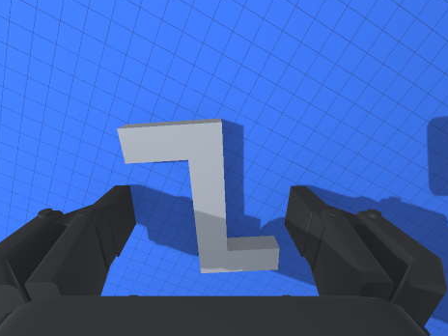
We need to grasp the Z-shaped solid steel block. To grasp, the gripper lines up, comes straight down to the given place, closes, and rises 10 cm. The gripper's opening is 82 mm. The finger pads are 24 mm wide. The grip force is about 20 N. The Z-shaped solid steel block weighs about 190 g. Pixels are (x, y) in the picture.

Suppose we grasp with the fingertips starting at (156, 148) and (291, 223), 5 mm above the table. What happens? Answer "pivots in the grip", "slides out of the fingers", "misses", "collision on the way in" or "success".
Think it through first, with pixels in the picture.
Way in: a finger hits the Z-shaped solid steel block at (147, 161).
Answer: collision on the way in
